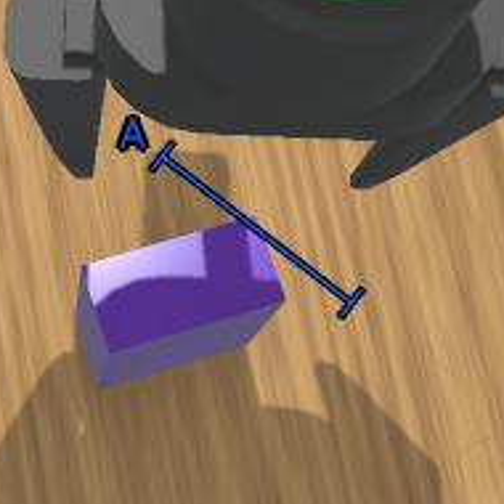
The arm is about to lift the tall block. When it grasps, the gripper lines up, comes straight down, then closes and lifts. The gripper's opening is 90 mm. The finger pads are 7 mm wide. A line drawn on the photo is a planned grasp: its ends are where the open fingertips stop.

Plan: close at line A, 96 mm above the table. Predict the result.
It slips out as the fingers close.
